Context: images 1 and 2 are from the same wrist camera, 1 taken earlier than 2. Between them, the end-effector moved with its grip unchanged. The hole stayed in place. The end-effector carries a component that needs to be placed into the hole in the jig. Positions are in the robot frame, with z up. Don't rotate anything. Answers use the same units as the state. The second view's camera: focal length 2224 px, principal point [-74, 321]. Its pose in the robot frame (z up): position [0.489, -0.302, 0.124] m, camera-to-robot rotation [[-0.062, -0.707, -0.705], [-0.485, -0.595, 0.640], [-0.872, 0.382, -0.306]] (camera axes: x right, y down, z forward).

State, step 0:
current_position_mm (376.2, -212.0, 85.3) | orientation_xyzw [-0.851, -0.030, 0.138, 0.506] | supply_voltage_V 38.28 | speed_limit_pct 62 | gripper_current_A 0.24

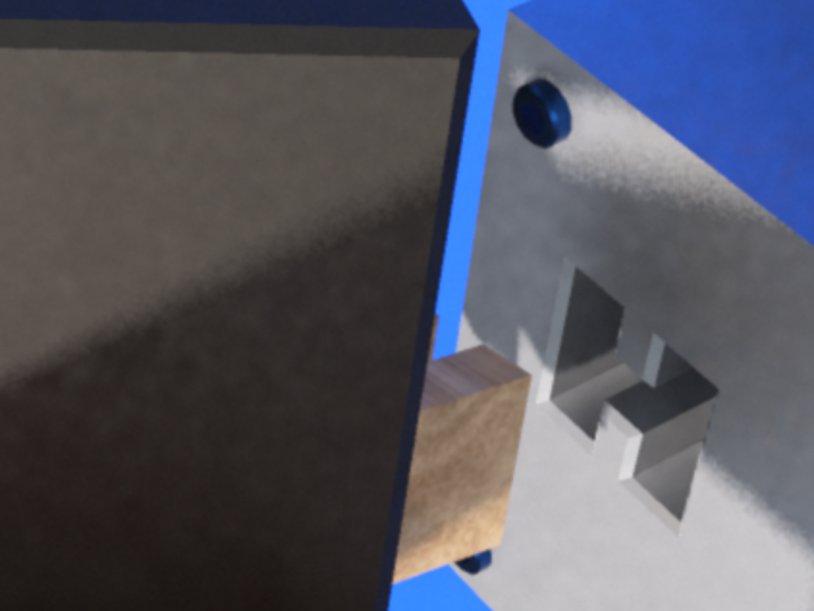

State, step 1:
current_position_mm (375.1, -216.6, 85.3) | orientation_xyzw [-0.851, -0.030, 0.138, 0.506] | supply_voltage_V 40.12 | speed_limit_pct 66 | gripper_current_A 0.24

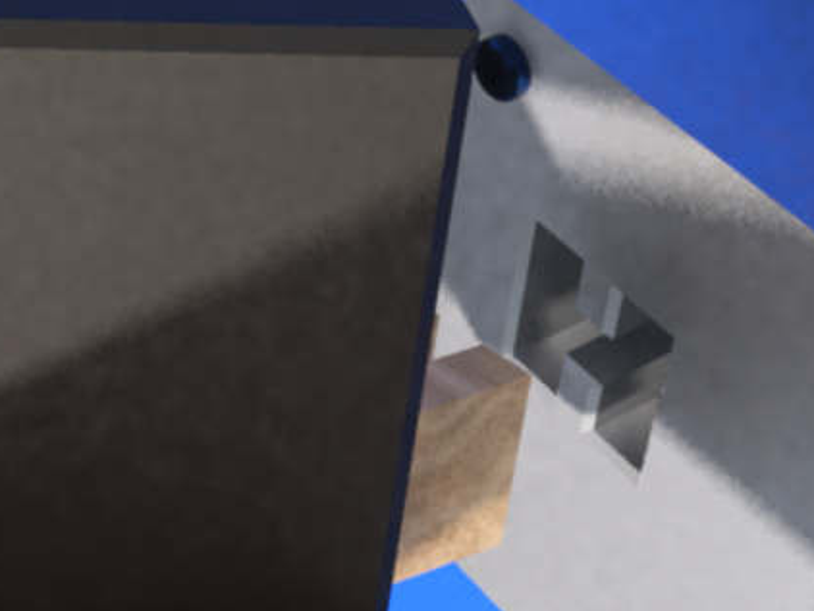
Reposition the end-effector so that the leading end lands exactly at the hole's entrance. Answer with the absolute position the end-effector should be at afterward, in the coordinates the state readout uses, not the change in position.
(375.1, -216.8, 72.8)
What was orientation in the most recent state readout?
[-0.851, -0.030, 0.138, 0.506]
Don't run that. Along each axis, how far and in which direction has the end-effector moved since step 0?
(-1.1, -4.6, 0.0)
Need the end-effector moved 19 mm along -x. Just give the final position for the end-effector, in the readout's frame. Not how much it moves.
(356.1, -216.6, 85.3)
